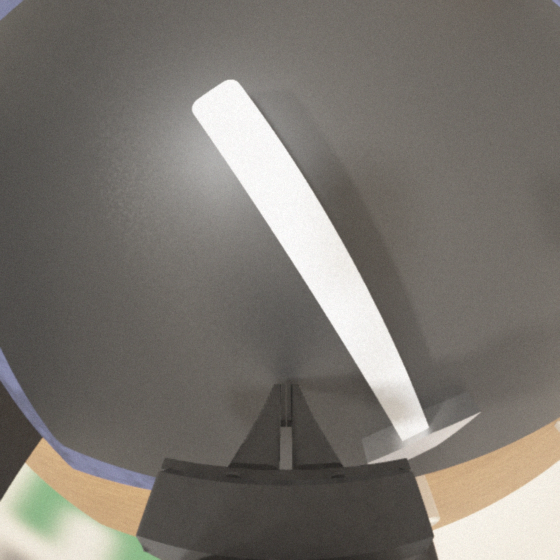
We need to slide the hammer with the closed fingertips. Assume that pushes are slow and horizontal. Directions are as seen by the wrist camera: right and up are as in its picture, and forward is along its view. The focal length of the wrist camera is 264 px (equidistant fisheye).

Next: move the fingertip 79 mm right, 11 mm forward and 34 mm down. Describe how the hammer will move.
It slides, and turns clockwise by about 25° (seen from above).

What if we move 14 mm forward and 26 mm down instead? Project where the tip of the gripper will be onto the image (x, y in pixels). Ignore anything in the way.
(285, 417)

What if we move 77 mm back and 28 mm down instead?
(290, 551)

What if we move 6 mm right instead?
(297, 387)
